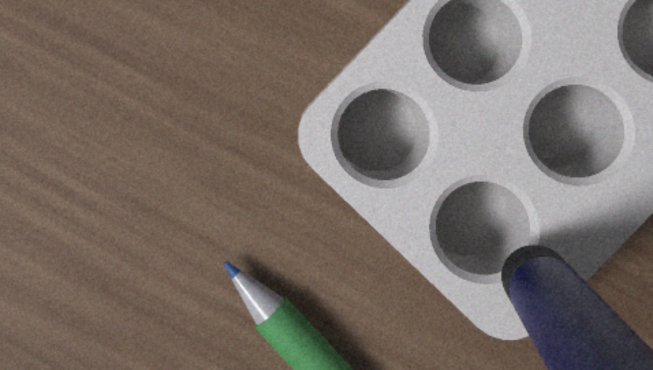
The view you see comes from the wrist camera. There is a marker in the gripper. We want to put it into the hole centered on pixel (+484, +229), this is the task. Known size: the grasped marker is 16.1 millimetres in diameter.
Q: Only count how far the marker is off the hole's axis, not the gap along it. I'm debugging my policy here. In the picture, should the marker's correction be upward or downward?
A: Upward
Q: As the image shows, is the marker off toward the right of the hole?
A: Yes
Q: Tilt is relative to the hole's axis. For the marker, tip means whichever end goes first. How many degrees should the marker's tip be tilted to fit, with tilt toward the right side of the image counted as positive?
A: -6.0°
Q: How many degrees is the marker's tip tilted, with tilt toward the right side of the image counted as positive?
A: 6.0°
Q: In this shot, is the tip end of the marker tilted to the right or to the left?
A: It's tilted to the right.
